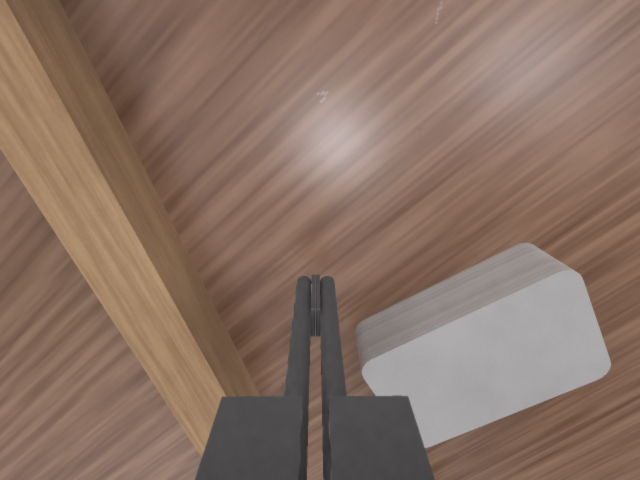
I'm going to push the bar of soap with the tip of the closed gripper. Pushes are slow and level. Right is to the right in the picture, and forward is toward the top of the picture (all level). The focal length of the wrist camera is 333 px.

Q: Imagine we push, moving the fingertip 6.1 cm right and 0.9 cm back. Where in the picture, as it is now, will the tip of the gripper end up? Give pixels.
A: (486, 308)

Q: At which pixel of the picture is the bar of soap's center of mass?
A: (472, 348)

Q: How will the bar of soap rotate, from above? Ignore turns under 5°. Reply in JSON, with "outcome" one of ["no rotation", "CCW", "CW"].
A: {"outcome": "CW"}

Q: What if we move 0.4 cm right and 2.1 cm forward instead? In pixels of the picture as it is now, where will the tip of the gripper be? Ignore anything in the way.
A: (328, 228)
